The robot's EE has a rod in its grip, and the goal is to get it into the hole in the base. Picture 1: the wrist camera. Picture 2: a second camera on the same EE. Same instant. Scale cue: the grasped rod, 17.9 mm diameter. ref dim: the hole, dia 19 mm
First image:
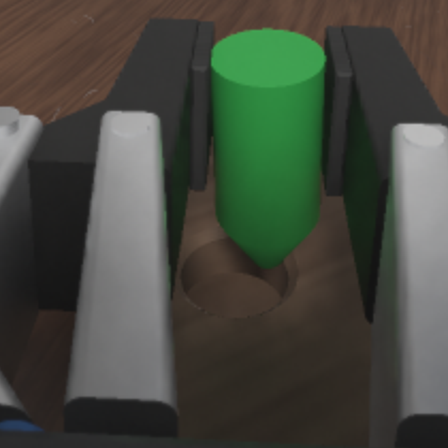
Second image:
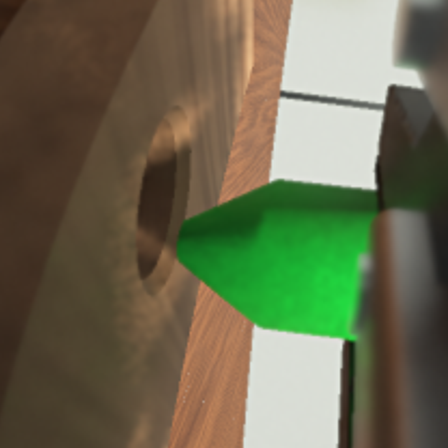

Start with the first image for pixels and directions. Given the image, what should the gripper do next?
Swing the rod's tail end 3 degrees right and 4 degrees away from the camera, pivoting on its tip. Move the rod 6 mm left and 1 mm toward the camera. Then push it straight in.
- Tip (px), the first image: (267, 256)
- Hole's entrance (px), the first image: (234, 267)
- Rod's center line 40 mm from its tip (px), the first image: (267, 57)
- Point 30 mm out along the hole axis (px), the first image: (240, 117)
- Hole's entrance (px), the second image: (167, 201)
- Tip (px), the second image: (183, 241)
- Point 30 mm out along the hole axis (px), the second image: (424, 234)
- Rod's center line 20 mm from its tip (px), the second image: (348, 263)
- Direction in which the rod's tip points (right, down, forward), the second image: [-0.99, -0.11, 0.04]
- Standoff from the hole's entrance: 2 mm
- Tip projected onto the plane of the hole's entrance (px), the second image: (169, 239)
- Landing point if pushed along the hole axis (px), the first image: (267, 265)
